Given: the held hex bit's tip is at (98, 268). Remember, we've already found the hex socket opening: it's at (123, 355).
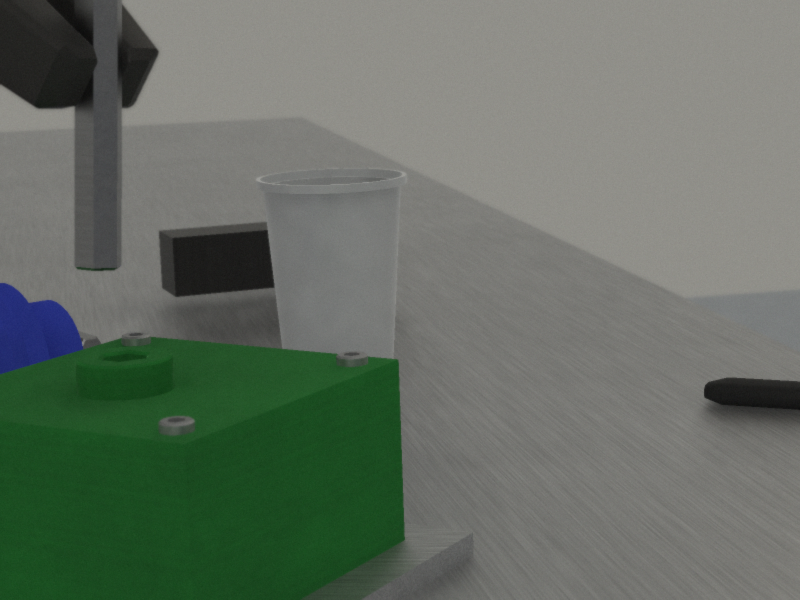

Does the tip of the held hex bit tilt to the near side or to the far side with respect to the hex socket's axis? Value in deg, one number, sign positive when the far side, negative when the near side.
-3
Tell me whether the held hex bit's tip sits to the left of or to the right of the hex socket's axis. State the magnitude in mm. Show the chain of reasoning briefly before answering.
Tip at (98, 268), hex socket at (123, 355)
Gap along the axis ≈ 14.0 mm
Pushed straight in, it lands at (104, 358)
Its miss has a component of 19.9 px left
Scale that way ≈ 6.58 px/mm
Offset = 19.9 / 6.58 = 3.0 mm
Answer: left, 3.0 mm
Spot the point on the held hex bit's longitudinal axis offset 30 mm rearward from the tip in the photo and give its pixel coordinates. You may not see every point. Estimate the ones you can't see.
(98, 69)
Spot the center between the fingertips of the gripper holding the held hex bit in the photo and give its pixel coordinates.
(103, 83)
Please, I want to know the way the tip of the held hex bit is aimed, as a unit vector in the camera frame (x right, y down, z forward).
[-0.02, 0.99, 0.13]
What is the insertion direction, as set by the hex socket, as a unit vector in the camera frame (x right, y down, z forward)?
[0.03, 0.98, 0.18]
